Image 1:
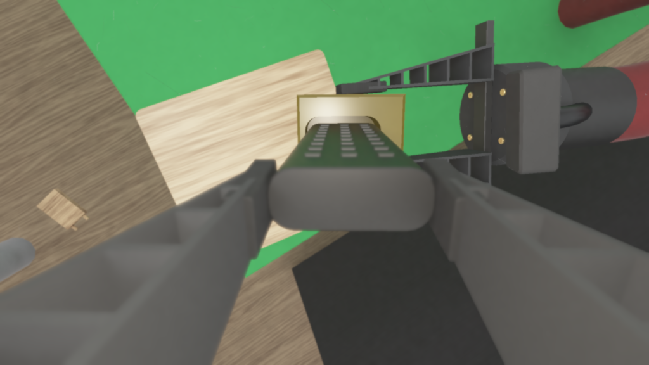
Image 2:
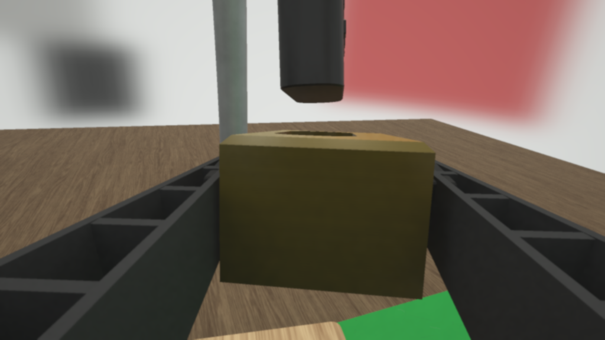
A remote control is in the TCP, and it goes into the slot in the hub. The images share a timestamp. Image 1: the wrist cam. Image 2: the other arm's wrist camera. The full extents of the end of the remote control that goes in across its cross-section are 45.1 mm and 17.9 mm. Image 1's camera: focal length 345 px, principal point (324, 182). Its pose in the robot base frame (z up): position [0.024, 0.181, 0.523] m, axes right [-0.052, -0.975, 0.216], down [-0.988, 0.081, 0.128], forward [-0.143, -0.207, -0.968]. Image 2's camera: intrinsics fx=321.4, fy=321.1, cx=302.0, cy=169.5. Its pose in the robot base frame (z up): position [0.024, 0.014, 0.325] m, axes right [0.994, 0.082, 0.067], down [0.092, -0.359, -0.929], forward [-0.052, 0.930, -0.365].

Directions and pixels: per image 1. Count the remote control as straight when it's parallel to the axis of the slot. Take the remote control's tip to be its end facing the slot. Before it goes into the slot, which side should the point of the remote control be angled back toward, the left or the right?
It should be angled back toward the left.
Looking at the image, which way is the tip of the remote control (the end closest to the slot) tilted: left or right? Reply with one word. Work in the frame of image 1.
right
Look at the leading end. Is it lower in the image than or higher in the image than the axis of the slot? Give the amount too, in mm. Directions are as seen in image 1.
lower, 1 mm
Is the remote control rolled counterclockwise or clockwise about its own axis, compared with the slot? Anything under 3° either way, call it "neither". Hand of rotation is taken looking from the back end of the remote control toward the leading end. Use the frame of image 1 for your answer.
neither
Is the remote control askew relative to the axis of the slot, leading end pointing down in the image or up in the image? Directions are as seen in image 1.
up
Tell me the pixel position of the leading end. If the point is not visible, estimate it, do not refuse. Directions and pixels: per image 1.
(343, 137)
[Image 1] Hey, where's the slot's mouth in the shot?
(343, 133)
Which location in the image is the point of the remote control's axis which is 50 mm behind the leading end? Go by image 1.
(345, 150)
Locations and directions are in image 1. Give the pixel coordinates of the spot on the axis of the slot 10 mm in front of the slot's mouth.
(343, 134)
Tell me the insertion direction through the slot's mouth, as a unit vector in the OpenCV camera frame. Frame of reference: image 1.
[0.01, -0.19, 0.98]
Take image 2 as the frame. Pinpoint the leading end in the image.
(315, 96)
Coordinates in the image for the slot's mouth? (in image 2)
(318, 133)
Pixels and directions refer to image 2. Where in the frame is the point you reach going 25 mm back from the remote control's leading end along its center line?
(314, 16)
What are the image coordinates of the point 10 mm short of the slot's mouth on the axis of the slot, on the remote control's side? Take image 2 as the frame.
(319, 102)
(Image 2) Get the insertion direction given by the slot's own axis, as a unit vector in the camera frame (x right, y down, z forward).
[-0.03, 0.99, 0.14]
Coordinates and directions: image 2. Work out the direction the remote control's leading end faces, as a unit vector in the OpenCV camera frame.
[0.03, 0.99, 0.10]
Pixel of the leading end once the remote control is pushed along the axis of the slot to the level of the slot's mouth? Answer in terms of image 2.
(314, 132)
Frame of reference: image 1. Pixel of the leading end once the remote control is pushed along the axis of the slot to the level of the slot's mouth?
(342, 136)
